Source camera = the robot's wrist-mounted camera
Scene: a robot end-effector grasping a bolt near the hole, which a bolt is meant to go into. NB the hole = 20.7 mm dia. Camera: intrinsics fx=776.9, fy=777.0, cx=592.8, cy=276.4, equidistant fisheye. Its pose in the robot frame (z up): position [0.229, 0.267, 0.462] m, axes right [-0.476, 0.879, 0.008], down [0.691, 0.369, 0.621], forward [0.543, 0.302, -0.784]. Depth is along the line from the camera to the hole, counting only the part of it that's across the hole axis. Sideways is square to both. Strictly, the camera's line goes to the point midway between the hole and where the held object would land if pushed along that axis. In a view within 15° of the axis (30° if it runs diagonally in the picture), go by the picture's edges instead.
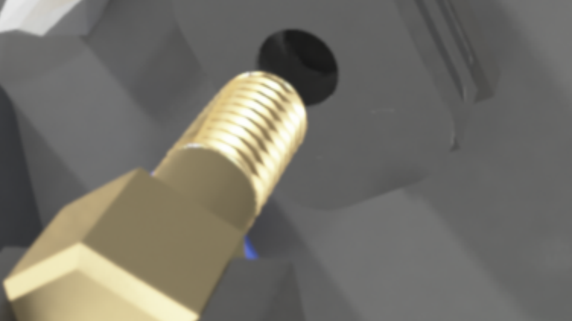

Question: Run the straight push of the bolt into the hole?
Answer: Yes. It's lined up and straight, so guide it straight in.

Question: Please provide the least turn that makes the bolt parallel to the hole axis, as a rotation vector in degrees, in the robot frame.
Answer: [0, 0, 0]

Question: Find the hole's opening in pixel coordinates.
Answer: [295, 70]

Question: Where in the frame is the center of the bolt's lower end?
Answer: [263, 113]

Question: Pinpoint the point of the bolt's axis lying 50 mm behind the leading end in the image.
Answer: [160, 263]

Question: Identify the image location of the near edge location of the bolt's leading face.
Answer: [286, 83]

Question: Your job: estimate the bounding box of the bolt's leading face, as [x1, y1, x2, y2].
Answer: [223, 73, 304, 152]

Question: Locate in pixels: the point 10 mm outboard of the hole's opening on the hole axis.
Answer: [281, 89]

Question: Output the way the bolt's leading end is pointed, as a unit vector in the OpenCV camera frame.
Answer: [-0.01, -0.62, 0.78]

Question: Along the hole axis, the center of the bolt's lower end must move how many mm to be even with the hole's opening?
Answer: 22 mm

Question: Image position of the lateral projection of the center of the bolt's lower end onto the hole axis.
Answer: [263, 113]

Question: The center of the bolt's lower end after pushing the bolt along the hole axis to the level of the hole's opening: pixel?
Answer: [296, 70]
